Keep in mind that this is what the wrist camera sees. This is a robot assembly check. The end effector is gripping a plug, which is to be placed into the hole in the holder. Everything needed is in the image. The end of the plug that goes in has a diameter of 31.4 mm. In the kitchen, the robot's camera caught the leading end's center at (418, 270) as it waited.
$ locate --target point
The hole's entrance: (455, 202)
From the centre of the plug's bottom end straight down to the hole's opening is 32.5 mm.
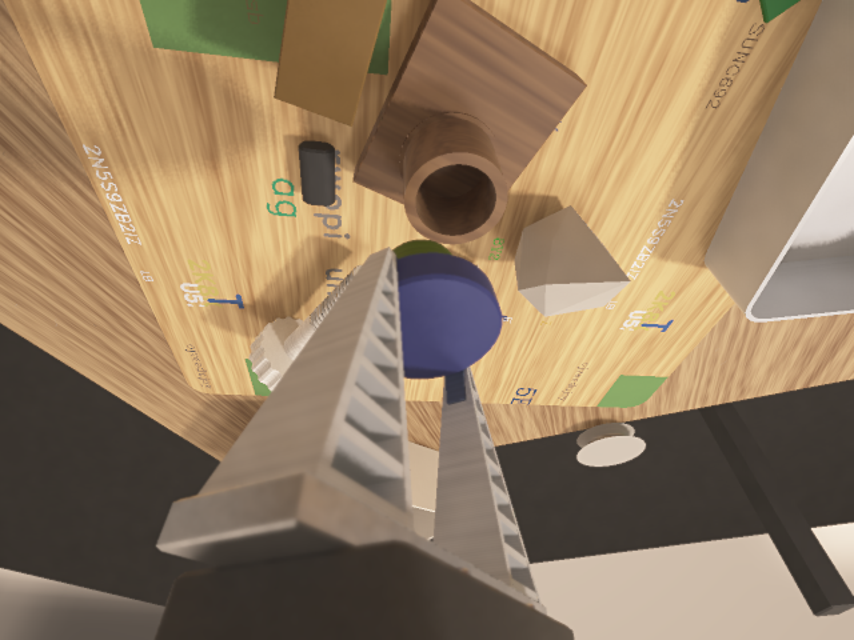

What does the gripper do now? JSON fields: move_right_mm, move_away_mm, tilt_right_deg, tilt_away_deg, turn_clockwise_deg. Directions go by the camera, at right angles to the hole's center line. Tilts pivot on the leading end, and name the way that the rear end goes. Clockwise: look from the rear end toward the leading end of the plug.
{"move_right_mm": 16.2, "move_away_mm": -5.1, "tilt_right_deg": -5, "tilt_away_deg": 2, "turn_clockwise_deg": 0}

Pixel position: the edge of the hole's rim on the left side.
(415, 207)

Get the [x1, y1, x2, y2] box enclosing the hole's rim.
[415, 164, 496, 235]

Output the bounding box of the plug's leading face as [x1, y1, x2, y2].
[381, 239, 454, 298]

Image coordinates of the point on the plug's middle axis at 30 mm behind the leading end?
(429, 332)

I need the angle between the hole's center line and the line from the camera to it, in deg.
32°

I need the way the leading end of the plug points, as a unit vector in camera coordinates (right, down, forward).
[-0.11, -0.68, 0.73]

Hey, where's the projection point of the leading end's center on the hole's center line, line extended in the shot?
(464, 253)

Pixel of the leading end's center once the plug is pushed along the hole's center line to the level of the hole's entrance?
(416, 218)

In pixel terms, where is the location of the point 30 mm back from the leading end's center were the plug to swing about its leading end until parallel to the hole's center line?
(421, 335)
